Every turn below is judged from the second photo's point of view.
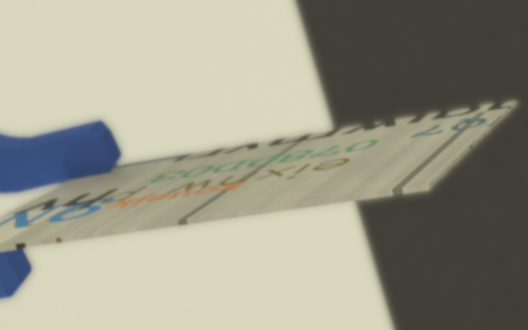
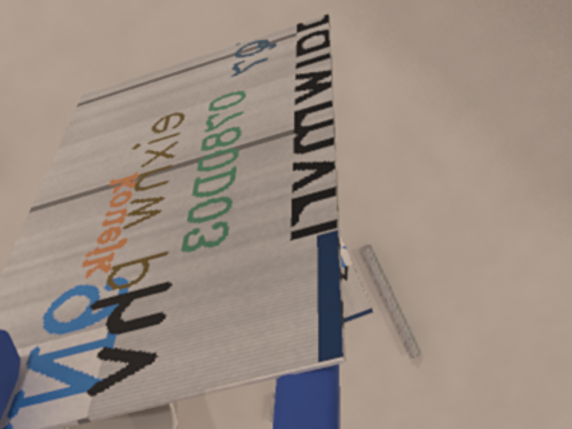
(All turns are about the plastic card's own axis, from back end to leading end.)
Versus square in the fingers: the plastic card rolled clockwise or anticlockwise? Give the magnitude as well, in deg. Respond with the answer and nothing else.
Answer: Anticlockwise, 15°
